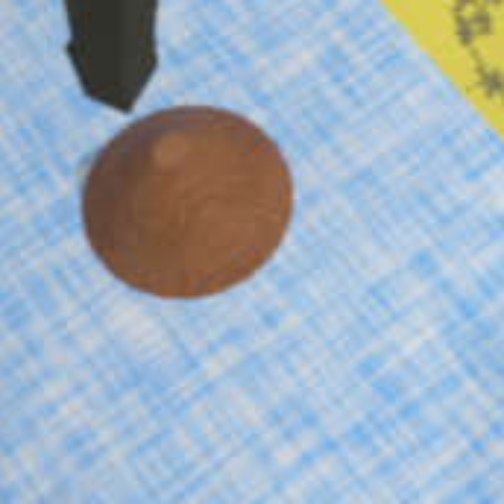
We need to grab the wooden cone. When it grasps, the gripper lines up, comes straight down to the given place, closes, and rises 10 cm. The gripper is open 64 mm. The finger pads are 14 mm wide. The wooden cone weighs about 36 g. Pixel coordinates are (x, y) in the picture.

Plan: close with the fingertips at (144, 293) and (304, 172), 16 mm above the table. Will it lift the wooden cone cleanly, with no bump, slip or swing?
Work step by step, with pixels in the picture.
Way in: clear.
The fingers overlap it by 7 mm from their tips.
They meet a corner or a slope.
That's too steep for friction to hold.
Answer: No
